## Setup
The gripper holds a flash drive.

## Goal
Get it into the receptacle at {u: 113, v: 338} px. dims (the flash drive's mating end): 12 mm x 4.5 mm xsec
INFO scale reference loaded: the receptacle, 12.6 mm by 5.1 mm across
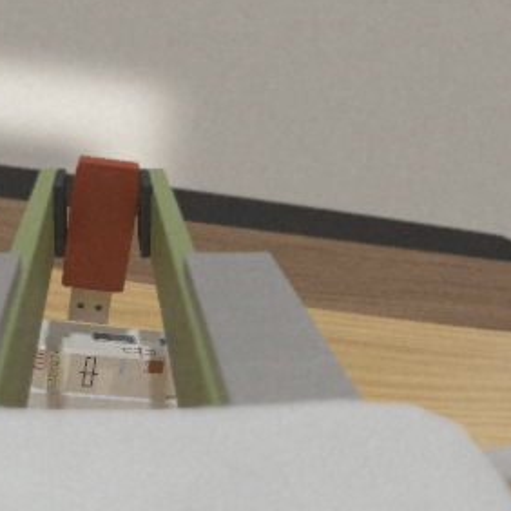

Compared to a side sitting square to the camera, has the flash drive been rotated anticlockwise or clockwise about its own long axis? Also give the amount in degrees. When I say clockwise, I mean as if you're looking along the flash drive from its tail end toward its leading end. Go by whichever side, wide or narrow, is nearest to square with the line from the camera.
Anticlockwise, 2.5°
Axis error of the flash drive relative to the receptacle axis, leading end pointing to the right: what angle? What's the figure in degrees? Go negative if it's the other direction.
0.6
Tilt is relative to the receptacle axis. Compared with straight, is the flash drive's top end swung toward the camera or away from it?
The top end is swung toward the camera.
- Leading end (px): [87, 319]
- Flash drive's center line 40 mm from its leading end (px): [104, 195]
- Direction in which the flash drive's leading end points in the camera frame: [-0.13, 0.92, 0.36]
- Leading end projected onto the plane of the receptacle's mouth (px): [85, 334]
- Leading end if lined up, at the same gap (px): [116, 322]
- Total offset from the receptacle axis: 8.9 mm
